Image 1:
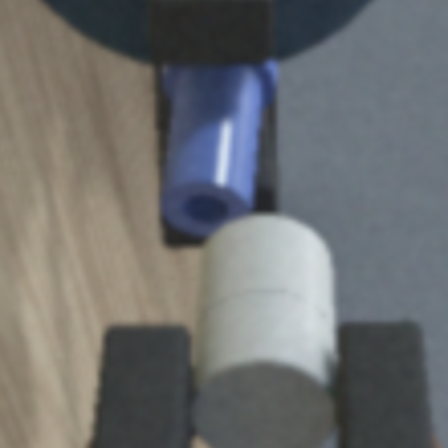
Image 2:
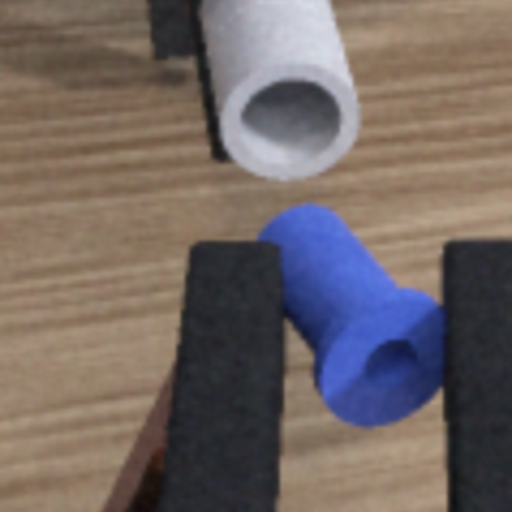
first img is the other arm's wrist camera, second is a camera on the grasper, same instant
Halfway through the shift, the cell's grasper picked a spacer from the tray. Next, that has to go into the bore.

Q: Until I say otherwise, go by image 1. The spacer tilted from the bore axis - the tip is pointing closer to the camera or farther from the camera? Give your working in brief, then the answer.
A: Tip at (205, 208)
20 mm back along its center line: (219, 83)
If it were straight, that would be at (210, 116)
The difference has a component of 36.7 px closer to the camera
At about 6.72 px/mm, that's 36.7 / 6.72 = 5.5 mm
Its back end leans asin(5.5 / 20) = 16° that way, so its tip points farther from the camera
Final answer: farther
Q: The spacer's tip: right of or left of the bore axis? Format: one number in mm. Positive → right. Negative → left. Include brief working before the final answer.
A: Tip at (205, 208), bore at (264, 269)
Gap along the axis ≈ 13.1 mm
Pushed straight in, it lands at (202, 277)
Its miss has a component of 62.3 px left
Scale that way ≈ 8.94 px/mm
Offset = 62.3 / 8.94 = 7.0 mm
Final answer: -7.0
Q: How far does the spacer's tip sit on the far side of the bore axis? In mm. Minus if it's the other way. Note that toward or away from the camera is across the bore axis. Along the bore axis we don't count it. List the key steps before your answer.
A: Image 1: tip at (205, 208), bore at (264, 269)
Image 2: tip at (299, 249), bore at (290, 122)
Let g be the gap along the axis, d the offset away from image 1's camera, and s the offset to the right in image 1
s ≈ -7.0 mm
In image 1 it looks 7.1 mm out along the axis: 0.62 g - 0.79 d - 0.02 s = 7.1
In image 2 it looks -2.1 mm across the axis (right is positive): -1.0 d + 0.1 s = -2.1
Solving: g = 13.0 mm, d = 1.4 mm
Final answer: +1.4
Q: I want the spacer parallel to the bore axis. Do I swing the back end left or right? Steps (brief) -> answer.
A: Tip at (205, 208)
20 mm back along its center line: (219, 83)
If it were straight, that would be at (210, 116)
The difference has a component of 9.1 px right
At about 7.95 px/mm, that's 9.1 / 7.95 = 1.1 mm
Its back end leans asin(1.1 / 20) = 3° that way, so its tip points left
Final answer: left
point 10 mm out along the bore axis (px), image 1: (264, 216)
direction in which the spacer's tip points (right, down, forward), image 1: [-0.04, 0.81, -0.58]
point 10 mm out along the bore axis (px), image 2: (303, 176)
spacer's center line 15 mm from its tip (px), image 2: (360, 326)
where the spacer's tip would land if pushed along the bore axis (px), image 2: (283, 177)
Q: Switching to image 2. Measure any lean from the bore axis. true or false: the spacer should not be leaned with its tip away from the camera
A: true
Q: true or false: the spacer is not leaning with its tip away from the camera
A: false
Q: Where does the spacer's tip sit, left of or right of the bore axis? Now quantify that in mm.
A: 2.0 mm left
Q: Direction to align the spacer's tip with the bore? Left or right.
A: right
